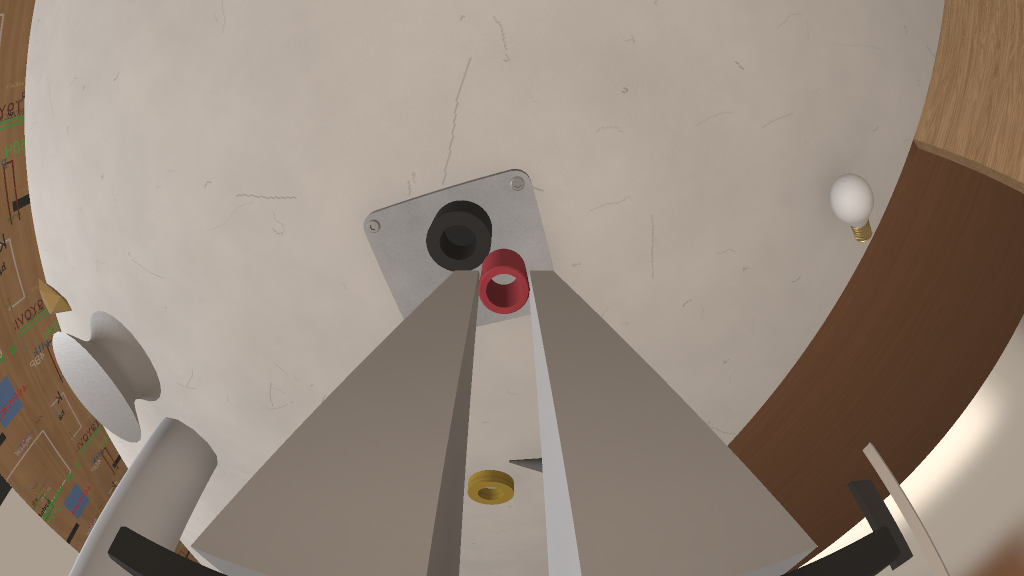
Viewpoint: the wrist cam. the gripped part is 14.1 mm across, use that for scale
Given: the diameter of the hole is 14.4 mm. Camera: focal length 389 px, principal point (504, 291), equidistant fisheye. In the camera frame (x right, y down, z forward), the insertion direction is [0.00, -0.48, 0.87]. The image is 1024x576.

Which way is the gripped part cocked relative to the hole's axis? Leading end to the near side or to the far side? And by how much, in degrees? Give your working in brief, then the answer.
Leading end at (503, 270)
10 mm back along its center line: (503, 280)
If it were straight, that would be at (503, 284)
The difference has a component of 4.5 px to the near side
At about 3.0 px/mm, that's 4.5 / 3.0 = 1.5 mm
Its back end leans asin(1.5 / 10) = 9° that way, so its leading end points to the far side
Answer: Far side, 9 degrees

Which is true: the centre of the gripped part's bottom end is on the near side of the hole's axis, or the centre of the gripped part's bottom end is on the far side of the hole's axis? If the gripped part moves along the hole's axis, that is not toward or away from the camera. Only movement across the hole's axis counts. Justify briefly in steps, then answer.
Leading end at (503, 270), hole at (458, 242)
Gap along the axis ≈ 25.1 mm
Pushed straight in, it lands at (503, 241)
Its miss has a component of 8.0 px to the near side
Scale that way ≈ 2.44 px/mm
Offset = 8.0 / 2.44 = 3.3 mm
Answer: Near side
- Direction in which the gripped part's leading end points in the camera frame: [-0.01, -0.35, 0.94]
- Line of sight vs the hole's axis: 23 degrees
